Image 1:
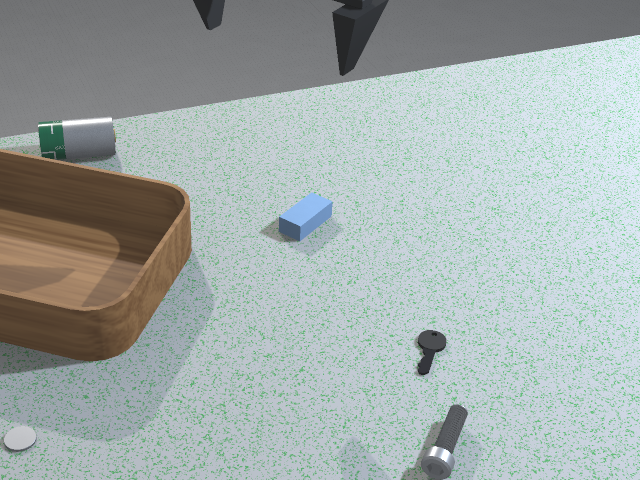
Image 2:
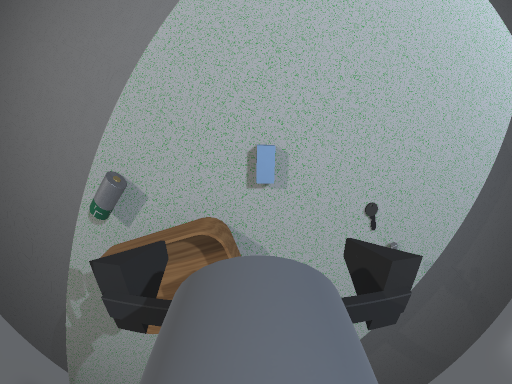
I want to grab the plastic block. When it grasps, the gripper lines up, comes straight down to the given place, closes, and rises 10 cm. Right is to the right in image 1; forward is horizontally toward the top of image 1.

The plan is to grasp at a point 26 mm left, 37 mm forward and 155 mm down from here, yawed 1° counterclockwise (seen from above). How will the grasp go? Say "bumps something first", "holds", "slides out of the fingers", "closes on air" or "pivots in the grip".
bumps something first
